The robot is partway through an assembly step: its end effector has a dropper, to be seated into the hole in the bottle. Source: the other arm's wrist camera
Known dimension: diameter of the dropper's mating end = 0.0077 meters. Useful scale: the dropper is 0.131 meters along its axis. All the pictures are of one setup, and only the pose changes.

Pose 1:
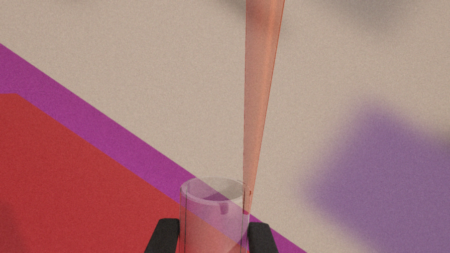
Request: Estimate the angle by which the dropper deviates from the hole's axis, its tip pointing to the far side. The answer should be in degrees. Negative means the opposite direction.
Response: 6
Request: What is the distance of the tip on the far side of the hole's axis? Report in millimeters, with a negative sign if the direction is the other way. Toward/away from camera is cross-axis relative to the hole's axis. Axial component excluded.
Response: -12.9
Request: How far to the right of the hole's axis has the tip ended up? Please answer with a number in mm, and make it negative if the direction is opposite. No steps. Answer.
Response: 7.1
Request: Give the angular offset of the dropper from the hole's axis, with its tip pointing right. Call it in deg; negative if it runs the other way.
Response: -1
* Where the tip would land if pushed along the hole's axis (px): (245, 215)
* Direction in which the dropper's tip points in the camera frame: [-0.06, 0.94, 0.33]

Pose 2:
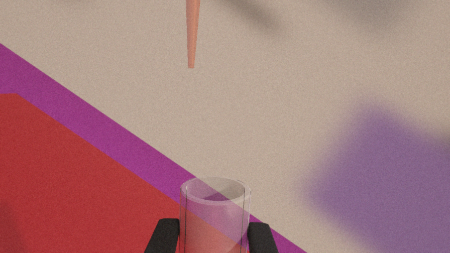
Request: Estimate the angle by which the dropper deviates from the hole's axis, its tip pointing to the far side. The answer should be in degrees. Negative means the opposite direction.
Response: 0
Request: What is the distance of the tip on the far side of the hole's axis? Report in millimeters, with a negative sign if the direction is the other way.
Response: 12.5
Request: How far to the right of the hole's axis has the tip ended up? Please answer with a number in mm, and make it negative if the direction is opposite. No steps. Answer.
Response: -7.3
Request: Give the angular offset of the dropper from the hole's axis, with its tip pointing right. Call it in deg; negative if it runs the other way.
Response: 0
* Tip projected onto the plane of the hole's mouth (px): (188, 168)
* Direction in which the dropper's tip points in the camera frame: [-0.05, 0.97, 0.22]

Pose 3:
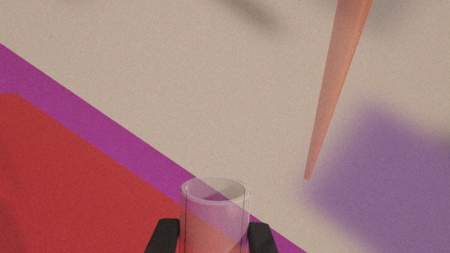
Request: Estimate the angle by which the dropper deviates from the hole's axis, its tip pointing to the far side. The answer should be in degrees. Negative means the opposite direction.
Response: 10
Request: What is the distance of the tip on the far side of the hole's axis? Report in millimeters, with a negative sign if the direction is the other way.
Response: 7.2
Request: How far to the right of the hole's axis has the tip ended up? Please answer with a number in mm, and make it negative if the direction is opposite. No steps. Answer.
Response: 22.1
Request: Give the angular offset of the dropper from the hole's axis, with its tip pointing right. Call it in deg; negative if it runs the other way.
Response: -7
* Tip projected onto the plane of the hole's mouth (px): (305, 185)
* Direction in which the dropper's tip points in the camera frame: [-0.14, 0.91, 0.39]

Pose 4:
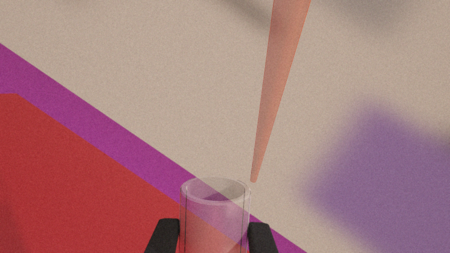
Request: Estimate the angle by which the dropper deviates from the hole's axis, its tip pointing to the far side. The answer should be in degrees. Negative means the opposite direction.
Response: 18
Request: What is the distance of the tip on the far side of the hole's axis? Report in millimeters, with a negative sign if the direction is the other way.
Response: 5.4
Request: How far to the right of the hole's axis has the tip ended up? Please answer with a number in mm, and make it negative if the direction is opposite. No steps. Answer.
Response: 9.2
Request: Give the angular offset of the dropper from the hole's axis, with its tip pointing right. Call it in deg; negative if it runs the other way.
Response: -5
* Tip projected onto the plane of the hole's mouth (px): (253, 182)
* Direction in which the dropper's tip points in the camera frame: [-0.12, 0.85, 0.52]
